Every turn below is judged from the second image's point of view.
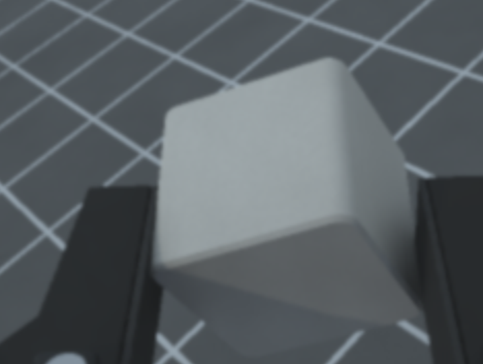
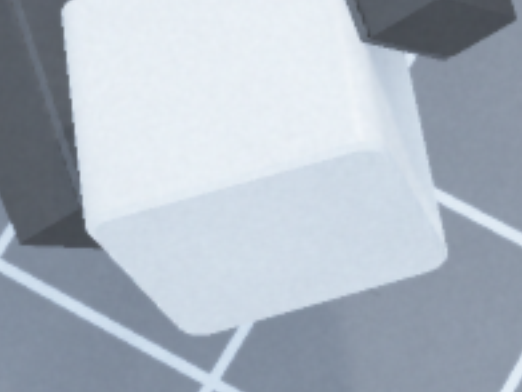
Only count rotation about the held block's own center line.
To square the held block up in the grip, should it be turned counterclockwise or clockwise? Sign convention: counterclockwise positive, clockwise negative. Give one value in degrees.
24.5
